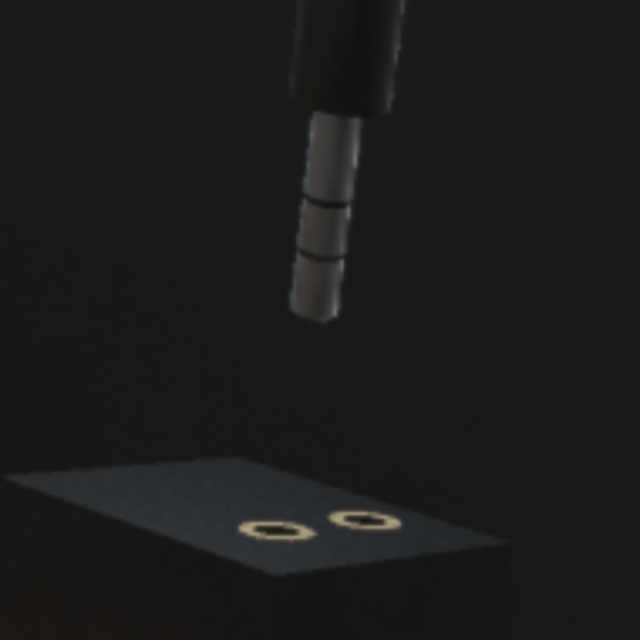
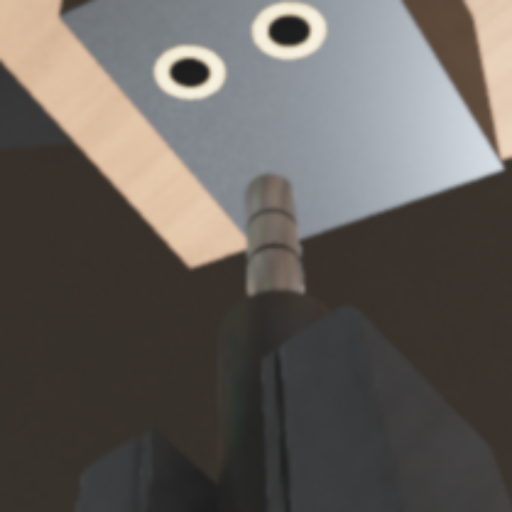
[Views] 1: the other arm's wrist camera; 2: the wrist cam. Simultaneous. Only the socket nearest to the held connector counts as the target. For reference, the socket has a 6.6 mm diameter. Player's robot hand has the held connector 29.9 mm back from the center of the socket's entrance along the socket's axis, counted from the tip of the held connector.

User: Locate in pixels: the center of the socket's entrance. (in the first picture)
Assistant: (276, 531)
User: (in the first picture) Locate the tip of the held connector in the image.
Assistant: (313, 315)
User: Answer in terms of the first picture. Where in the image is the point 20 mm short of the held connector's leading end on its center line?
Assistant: (330, 174)
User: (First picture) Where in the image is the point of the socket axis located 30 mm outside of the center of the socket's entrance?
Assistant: (292, 314)
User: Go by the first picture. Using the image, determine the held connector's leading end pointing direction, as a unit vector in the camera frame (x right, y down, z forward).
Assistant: [-0.19, 0.84, 0.51]
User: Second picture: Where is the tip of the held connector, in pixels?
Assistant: (269, 190)
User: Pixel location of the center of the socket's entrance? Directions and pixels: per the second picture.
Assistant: (289, 30)
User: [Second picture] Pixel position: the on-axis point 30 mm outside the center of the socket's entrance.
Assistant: (294, 184)
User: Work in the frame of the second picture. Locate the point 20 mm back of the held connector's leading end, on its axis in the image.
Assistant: (275, 283)
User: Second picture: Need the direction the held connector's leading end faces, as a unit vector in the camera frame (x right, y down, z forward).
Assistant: [0.04, -0.49, 0.87]
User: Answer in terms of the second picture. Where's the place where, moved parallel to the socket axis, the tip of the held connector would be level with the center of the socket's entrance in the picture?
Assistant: (267, 37)
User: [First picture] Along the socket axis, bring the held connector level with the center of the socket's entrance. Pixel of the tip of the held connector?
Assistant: (297, 529)
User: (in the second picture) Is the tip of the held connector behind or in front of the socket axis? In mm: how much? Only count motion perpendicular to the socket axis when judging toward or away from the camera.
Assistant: behind, 1.2 mm
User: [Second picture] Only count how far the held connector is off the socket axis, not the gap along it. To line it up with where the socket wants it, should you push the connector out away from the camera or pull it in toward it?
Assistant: Pull in
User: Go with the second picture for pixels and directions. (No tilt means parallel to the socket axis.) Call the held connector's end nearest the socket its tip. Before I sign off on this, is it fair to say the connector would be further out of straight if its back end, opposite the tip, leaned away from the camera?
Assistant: No
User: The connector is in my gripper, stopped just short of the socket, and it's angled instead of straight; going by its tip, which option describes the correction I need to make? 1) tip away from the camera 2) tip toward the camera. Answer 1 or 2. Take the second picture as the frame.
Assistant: 2
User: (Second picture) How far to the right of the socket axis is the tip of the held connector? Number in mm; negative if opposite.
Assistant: -3.2
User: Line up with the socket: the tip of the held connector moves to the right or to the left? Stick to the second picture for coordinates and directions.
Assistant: right
